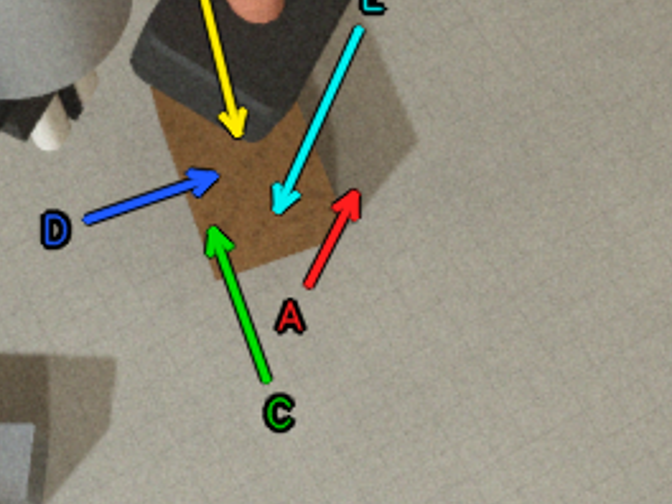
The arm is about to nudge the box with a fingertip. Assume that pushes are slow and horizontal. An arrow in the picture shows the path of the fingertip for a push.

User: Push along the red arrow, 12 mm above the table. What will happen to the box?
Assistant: It slides, and turns counterclockwise by about 30° (seen from above).

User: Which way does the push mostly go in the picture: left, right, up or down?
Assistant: up

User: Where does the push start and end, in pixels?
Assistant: From (308, 284) to (354, 194)
